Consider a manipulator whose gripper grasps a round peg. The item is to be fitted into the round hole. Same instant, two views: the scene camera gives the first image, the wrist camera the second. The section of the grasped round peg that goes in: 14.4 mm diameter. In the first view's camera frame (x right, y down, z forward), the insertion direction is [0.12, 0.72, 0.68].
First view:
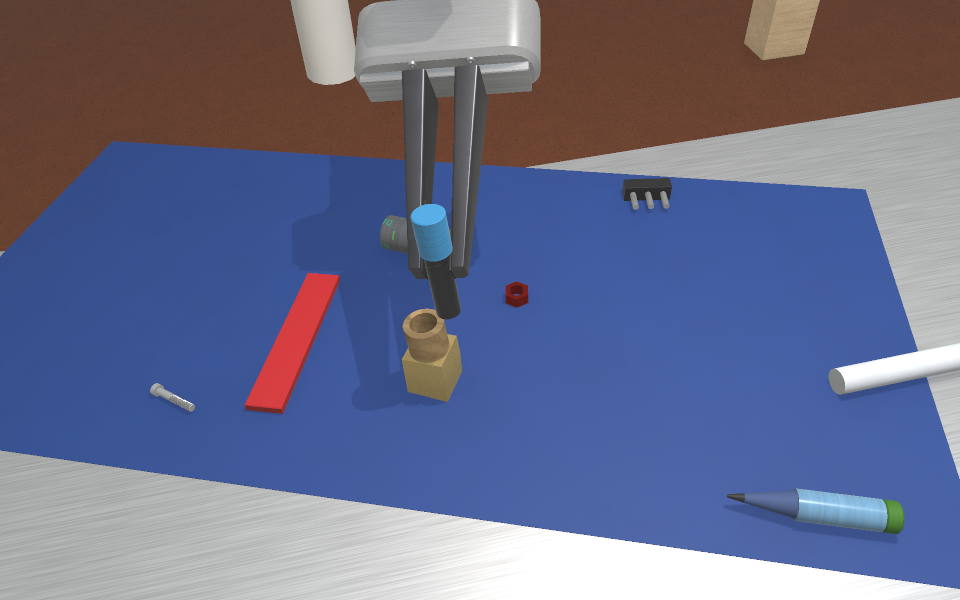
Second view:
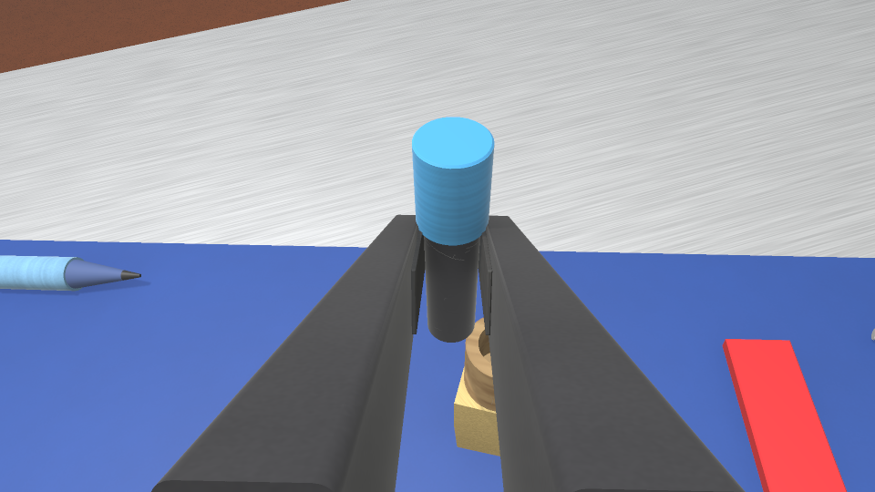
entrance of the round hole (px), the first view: [423, 322]
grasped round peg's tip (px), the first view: [448, 310]
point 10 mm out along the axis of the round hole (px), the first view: [420, 310]
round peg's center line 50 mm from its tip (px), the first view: [434, 243]
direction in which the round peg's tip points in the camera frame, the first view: [0.12, 0.72, 0.68]
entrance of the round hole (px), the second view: [504, 344]
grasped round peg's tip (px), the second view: [451, 322]
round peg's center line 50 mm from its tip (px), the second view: [452, 203]
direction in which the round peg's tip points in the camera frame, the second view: [0.01, 0.67, 0.74]
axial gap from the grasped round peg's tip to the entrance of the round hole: 10.4 mm
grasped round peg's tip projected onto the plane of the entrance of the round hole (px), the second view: [450, 341]
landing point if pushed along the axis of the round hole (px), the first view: [451, 323]

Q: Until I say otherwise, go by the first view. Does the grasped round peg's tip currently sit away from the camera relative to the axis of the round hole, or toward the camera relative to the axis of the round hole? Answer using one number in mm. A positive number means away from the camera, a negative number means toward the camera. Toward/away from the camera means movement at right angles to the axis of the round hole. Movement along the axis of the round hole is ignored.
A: -5.7

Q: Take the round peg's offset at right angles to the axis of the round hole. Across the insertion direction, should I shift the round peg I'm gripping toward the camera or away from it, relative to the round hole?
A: I should shift it away from the camera.

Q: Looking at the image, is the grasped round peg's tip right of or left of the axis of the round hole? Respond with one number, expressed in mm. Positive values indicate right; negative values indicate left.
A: 16.0

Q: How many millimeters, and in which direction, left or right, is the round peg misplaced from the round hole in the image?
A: 16.0 mm, right
